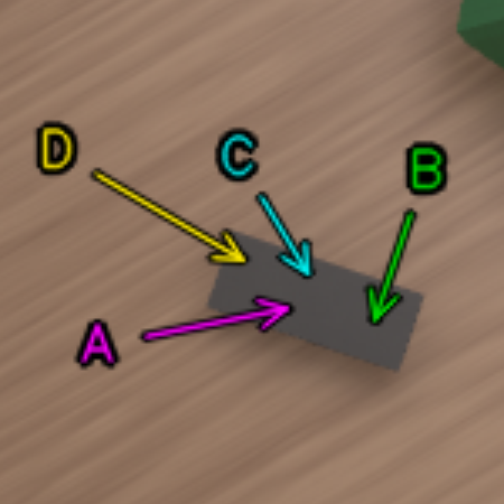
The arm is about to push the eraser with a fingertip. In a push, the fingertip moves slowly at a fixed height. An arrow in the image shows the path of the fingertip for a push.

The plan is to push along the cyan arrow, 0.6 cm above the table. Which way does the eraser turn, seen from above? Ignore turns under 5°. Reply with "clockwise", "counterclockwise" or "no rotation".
counterclockwise
